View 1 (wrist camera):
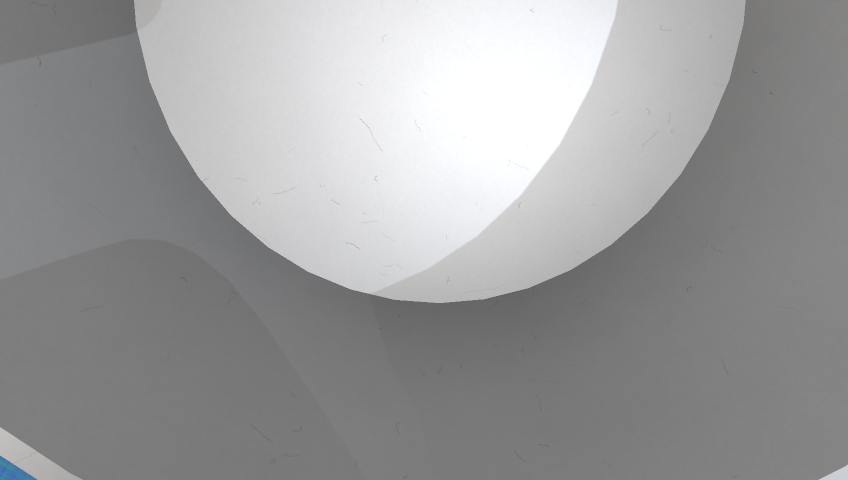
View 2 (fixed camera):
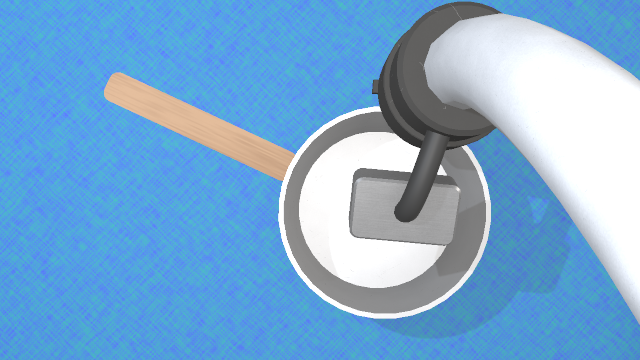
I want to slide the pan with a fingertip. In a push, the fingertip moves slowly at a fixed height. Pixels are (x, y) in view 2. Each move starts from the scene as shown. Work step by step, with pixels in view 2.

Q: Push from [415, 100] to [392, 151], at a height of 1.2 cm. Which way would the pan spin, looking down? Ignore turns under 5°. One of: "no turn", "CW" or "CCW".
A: Center of mass: [369, 205]
Looking along the push, its line passes 0.1 cm right of the center of mass.
That leaves almost no lever to turn it.
Answer: no turn

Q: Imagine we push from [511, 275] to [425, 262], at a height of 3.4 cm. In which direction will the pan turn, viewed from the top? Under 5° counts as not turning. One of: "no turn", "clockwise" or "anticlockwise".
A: Center of mass: [369, 205]
Looking along the push, its line passes 3.7 cm left of the center of mass.
Pushing on the left turns it clockwise.
Answer: clockwise

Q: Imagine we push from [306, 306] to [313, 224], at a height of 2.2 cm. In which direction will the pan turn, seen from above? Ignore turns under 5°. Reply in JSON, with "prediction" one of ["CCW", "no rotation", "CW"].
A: Center of mass: [369, 205]
Looking along the push, its line passes 4.1 cm left of the center of mass.
Pushing on the left turns it clockwise.
Answer: {"prediction": "CW"}
